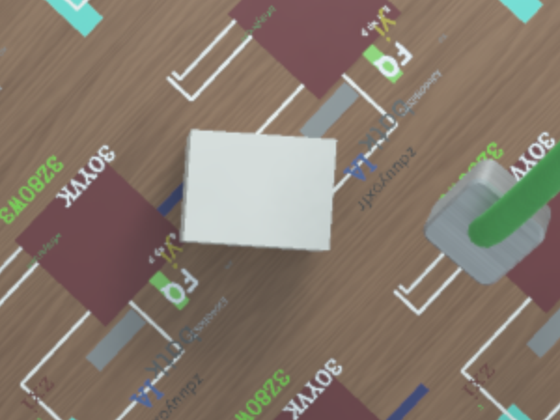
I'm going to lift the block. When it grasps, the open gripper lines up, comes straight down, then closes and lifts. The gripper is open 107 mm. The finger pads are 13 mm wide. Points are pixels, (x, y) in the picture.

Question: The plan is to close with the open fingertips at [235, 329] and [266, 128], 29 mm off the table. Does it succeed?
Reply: Yes
